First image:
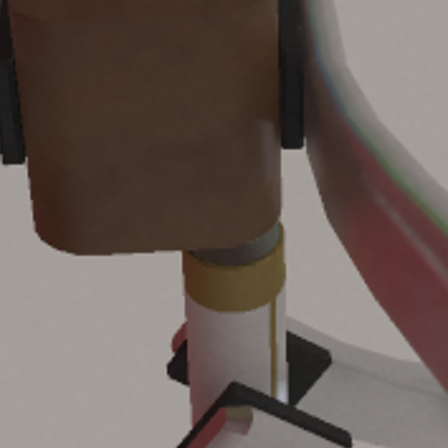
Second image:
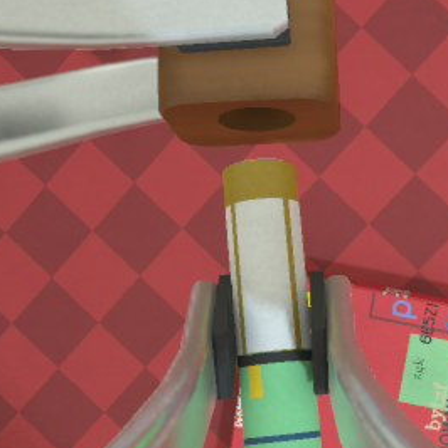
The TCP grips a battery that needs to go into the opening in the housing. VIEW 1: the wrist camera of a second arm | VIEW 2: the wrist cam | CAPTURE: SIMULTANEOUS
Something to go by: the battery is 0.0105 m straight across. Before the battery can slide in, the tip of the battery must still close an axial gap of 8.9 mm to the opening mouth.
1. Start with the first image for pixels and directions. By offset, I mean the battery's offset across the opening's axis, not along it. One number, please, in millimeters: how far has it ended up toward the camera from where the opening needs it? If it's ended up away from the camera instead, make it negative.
-0.6 mm
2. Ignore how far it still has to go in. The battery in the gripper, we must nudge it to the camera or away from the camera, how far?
To the camera, 0.6 mm.
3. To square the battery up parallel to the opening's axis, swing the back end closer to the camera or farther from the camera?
Closer
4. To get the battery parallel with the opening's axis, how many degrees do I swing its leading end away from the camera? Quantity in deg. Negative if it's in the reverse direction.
3
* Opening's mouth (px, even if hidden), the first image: (180, 165)
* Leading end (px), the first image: (232, 232)
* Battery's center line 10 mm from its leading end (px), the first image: (235, 307)
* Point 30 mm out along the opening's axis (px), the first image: (194, 400)
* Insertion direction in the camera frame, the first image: [-0.02, -0.90, -0.44]
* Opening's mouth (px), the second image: (257, 119)
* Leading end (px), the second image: (259, 167)
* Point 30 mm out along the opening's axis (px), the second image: (263, 316)
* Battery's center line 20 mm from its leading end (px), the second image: (270, 304)
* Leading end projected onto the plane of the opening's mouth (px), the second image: (257, 109)
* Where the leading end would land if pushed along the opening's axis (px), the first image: (229, 158)
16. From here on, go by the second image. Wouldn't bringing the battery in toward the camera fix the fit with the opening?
No
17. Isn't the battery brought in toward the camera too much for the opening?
Yes
